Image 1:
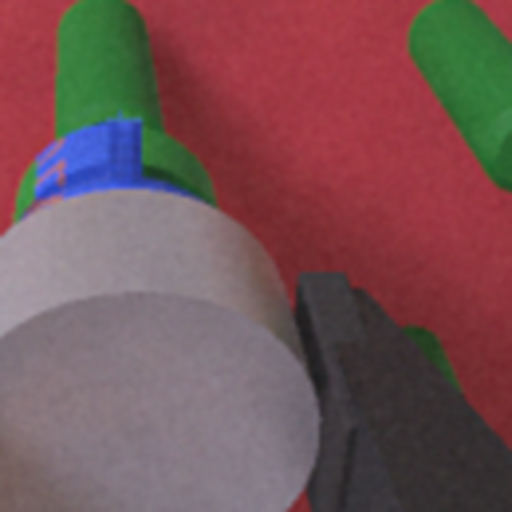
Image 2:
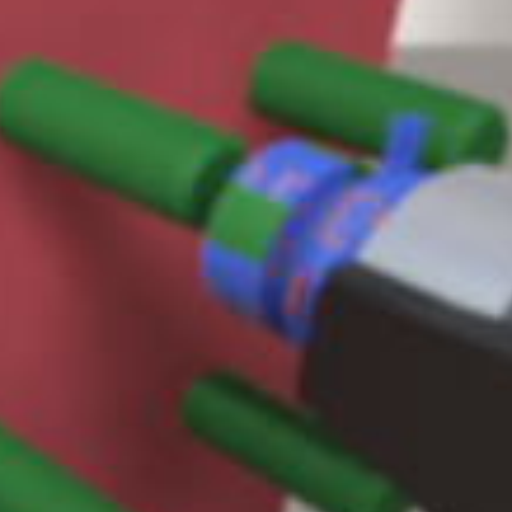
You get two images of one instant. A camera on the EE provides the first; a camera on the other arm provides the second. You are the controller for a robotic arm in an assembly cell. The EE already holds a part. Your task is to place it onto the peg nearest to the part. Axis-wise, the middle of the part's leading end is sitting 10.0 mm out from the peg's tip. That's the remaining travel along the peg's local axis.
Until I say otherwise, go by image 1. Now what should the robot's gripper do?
Move the part 3.0 mm to the near side. Then slide it straight on.
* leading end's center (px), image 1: [116, 214]
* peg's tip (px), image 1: [111, 158]
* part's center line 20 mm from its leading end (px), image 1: [122, 299]
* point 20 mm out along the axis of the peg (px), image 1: [117, 233]
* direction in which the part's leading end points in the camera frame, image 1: [-0.04, -0.36, 0.93]
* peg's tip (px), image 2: [220, 186]
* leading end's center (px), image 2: [269, 228]
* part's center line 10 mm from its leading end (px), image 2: [325, 253]
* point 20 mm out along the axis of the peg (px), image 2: [328, 233]
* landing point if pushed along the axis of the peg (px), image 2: [217, 205]
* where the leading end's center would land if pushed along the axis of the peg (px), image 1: [113, 178]
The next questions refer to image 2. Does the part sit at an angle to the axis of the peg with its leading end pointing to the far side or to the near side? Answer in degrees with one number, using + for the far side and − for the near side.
0
